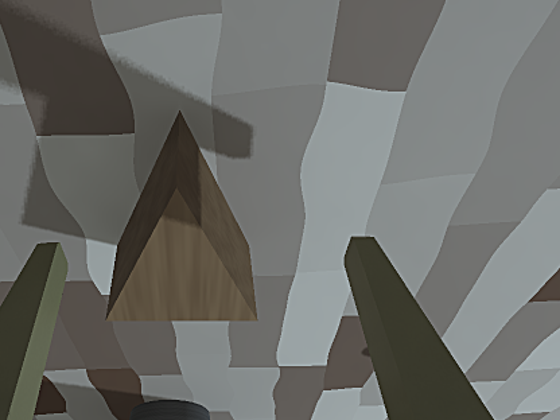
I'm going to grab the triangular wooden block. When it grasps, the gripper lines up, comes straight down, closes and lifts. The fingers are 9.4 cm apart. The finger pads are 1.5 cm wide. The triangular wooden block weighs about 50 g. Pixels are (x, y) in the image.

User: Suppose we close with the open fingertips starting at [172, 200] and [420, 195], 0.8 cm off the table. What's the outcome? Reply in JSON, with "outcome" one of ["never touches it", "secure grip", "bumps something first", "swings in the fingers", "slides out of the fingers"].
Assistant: {"outcome": "bumps something first"}
